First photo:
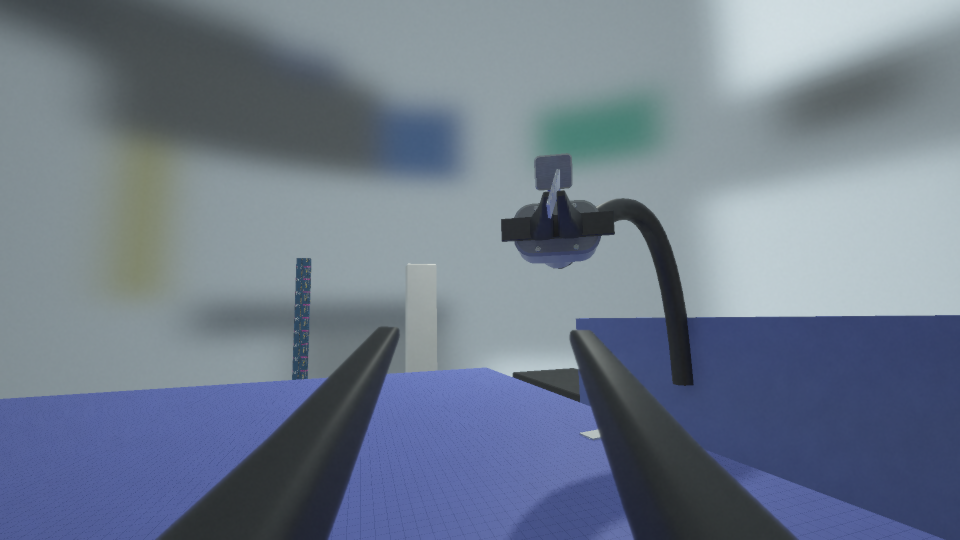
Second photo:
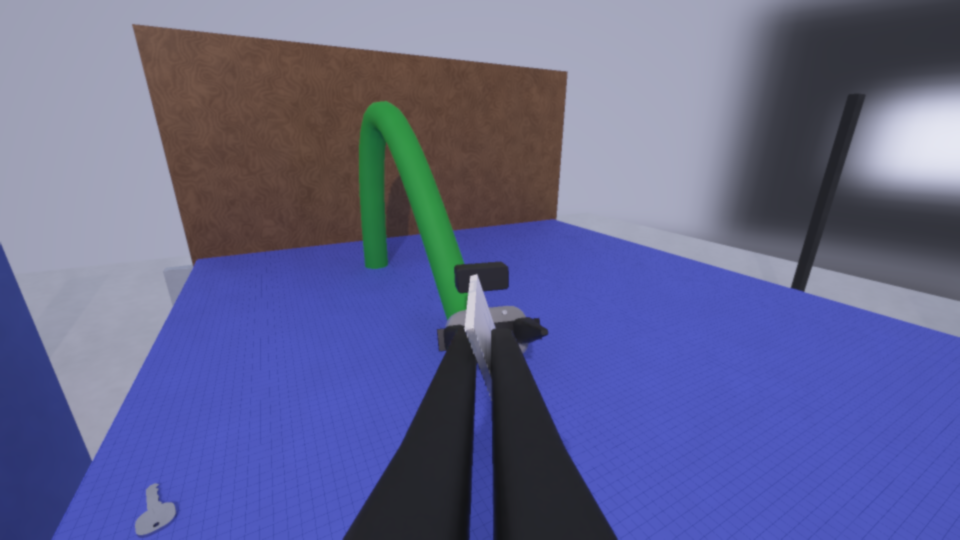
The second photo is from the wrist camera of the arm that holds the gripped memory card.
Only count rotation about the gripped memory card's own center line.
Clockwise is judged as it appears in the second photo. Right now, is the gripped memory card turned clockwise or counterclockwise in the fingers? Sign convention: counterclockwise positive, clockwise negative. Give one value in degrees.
18
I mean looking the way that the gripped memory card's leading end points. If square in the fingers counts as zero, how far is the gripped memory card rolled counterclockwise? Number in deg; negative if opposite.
18
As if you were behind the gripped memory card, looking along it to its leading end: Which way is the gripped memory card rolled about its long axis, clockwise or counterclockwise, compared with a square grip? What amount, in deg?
18° counterclockwise
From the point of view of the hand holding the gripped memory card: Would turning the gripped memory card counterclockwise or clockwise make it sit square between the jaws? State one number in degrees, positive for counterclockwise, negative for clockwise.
-18
